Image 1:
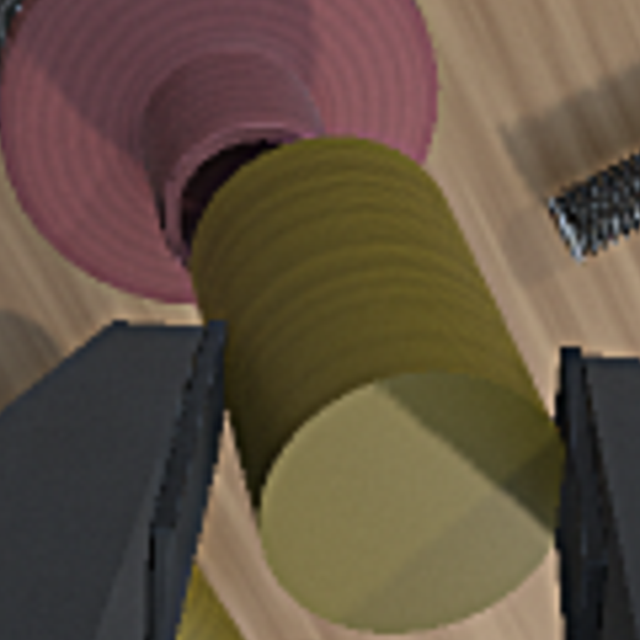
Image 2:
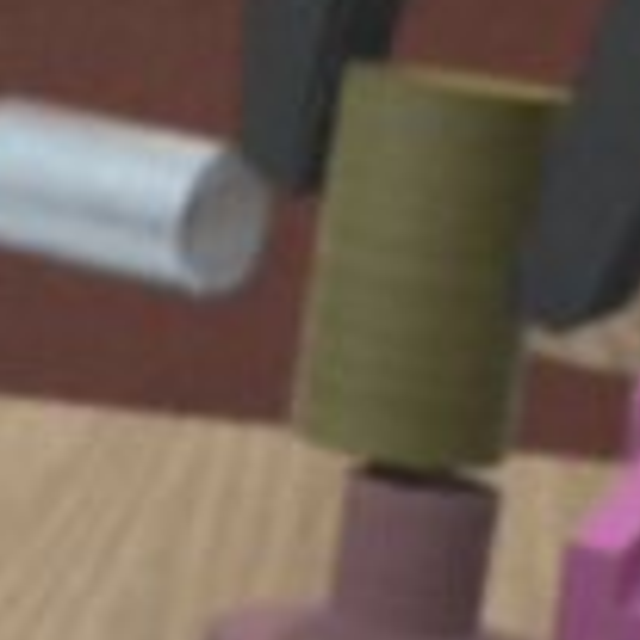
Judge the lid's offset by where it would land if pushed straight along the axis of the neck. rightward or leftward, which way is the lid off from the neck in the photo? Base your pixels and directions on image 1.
rightward

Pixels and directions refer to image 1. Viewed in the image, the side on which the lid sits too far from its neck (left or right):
Right

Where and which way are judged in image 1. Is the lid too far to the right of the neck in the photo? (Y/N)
Y

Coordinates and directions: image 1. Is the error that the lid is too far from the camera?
Yes
